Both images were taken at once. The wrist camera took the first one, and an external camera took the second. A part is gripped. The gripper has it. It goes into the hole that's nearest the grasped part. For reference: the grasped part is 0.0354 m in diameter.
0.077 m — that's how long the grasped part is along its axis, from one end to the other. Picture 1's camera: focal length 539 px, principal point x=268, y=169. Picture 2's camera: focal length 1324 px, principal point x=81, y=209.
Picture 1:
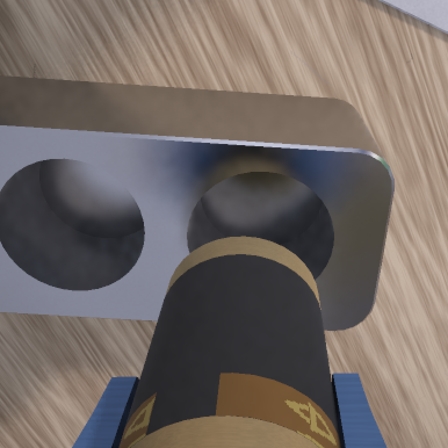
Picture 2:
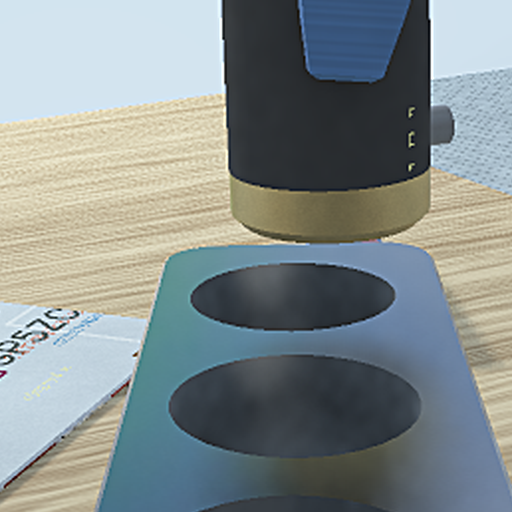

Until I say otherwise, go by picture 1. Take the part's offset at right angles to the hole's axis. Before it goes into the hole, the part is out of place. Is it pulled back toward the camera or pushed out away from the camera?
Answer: Pushed out

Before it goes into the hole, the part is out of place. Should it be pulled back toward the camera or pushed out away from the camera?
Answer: Pulled back

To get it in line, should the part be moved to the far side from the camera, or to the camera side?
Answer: To the camera side, 7 mm.

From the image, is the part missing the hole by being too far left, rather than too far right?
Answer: Yes

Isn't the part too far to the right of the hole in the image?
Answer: No

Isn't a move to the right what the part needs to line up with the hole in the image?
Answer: Yes
